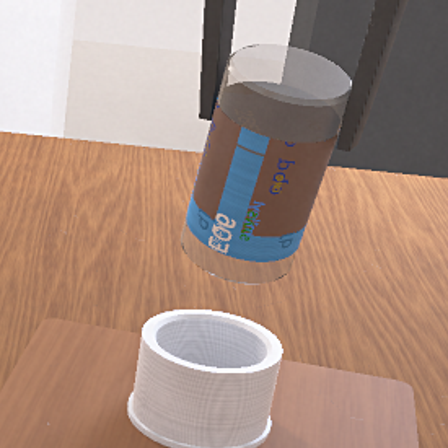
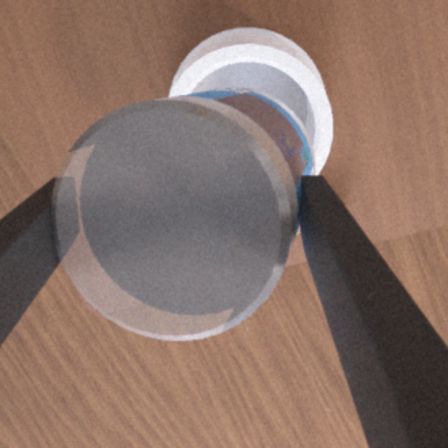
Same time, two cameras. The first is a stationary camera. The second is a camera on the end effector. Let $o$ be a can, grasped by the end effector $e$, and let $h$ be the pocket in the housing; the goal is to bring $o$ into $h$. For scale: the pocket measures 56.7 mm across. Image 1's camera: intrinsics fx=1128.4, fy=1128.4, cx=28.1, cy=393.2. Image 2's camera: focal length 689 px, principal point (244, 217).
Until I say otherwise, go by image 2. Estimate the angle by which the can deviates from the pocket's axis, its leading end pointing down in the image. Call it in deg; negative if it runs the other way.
9

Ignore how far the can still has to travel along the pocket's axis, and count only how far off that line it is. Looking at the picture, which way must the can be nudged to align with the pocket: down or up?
Up

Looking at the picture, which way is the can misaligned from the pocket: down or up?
Down

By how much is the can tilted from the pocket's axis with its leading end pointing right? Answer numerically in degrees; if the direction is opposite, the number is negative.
9

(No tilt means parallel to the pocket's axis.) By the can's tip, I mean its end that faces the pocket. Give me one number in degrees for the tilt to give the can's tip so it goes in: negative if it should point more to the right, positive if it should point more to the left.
+9°

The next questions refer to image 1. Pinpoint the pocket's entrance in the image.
(211, 339)

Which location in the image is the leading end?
(235, 252)

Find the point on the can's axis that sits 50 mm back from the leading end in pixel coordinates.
(263, 161)

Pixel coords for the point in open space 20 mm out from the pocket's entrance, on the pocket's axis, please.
(218, 303)

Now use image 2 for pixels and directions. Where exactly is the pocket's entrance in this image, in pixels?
(247, 131)

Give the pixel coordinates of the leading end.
(237, 166)

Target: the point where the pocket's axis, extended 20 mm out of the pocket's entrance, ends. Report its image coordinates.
(248, 143)

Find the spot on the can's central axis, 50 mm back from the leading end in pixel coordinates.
(207, 191)

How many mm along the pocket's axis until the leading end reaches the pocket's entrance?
48.0 mm

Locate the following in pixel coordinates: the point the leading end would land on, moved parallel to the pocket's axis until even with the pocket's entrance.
(238, 133)

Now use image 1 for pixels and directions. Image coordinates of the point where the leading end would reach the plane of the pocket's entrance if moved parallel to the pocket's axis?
(219, 341)
